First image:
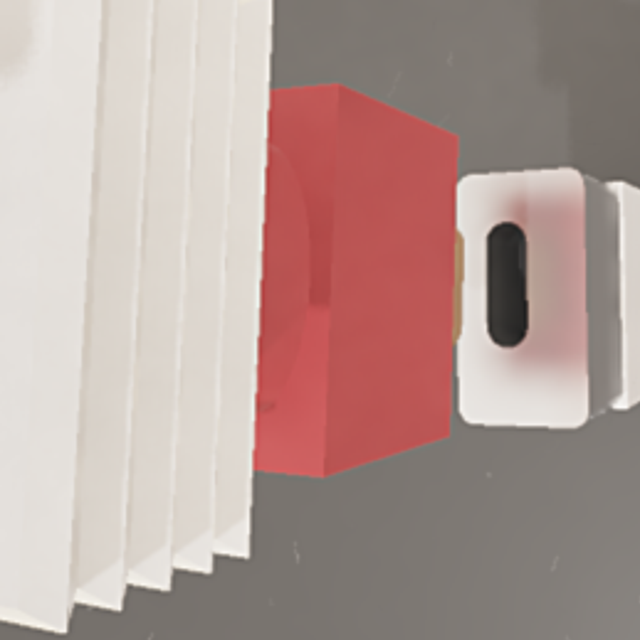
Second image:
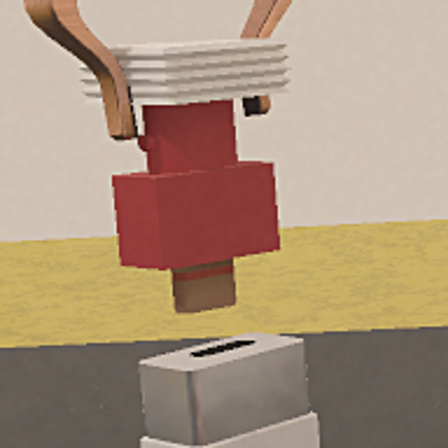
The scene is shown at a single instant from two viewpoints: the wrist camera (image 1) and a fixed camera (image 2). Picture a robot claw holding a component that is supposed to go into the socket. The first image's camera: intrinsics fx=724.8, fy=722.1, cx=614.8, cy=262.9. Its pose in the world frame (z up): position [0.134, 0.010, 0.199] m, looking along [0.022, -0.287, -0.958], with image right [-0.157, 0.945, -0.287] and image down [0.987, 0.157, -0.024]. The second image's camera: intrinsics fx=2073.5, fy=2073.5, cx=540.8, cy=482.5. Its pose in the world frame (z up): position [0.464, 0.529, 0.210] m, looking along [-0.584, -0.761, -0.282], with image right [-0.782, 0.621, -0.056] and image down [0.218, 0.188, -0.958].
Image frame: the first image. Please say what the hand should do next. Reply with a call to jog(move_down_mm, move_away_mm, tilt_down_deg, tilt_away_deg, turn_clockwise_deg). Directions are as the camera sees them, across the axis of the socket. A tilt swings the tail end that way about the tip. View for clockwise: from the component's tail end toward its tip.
jog(-0.2, -6.0, 2, -1, -2)
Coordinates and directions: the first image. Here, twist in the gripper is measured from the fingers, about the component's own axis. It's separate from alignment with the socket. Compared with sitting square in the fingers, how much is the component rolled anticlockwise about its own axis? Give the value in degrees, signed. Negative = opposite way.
0.1
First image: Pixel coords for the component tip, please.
[447, 286]
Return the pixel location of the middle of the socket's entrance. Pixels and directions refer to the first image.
[506, 284]
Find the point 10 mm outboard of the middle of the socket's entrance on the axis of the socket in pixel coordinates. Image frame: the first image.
[483, 285]
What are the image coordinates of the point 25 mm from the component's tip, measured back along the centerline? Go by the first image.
[359, 282]
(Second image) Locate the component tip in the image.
[206, 308]
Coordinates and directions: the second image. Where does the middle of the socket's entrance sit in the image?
[222, 348]
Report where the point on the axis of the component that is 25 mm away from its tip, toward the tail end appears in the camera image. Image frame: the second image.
[199, 231]
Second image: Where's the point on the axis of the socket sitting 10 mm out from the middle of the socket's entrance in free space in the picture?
[219, 317]
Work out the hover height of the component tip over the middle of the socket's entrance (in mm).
12
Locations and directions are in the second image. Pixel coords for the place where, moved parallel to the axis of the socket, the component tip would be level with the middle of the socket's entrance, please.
[210, 346]
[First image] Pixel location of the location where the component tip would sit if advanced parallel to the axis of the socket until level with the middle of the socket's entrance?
[478, 286]
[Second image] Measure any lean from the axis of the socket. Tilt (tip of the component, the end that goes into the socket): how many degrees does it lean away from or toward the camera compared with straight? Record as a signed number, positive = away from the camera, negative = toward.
-2.1°
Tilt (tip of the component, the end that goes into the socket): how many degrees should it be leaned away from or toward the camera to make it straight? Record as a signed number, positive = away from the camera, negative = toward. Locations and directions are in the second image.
2.1°
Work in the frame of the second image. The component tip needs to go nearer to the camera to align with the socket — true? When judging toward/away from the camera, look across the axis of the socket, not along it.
Yes
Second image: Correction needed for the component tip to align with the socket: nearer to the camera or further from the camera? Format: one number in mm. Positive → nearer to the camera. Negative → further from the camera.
5
